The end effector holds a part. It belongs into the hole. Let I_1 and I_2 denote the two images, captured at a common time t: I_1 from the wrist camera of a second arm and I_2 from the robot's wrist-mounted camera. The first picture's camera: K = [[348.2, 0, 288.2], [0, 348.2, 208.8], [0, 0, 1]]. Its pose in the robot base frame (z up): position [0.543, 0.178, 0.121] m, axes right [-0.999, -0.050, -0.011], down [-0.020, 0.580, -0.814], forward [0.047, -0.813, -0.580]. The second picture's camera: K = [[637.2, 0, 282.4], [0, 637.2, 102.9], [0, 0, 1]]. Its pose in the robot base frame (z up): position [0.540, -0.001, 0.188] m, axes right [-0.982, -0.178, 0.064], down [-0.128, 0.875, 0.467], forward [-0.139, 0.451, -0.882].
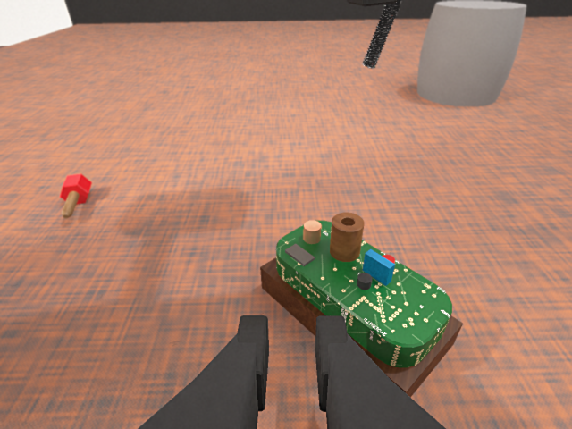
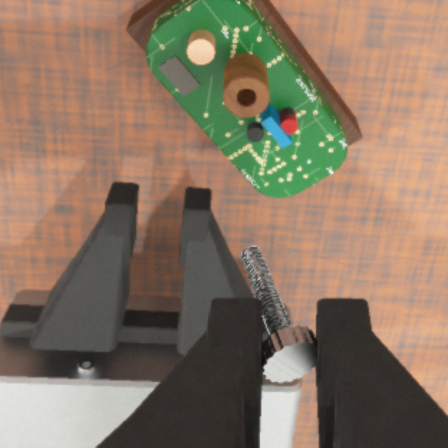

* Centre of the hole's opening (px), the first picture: (348, 221)
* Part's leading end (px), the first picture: (368, 66)
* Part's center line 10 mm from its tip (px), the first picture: (383, 27)
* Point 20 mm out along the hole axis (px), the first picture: (353, 174)
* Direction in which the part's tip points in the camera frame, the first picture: [-0.26, 0.74, 0.62]
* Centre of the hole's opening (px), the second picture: (246, 98)
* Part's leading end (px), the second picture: (250, 252)
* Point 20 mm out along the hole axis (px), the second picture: (247, 138)
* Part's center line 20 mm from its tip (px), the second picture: (285, 343)
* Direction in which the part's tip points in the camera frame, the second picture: [-0.32, -0.54, 0.78]
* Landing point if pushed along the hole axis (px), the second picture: (246, 107)
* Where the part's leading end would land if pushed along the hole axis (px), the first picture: (349, 225)
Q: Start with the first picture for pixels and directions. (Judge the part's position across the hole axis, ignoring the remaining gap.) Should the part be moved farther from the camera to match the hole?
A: Yes
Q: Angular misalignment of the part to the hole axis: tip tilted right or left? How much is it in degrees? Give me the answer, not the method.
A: Left, 16°
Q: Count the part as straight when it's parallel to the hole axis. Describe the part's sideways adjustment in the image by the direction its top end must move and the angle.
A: Left, 16°
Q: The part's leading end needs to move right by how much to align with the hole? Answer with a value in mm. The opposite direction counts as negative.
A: -1
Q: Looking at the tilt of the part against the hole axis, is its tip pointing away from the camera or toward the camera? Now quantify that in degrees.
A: Away, 1°
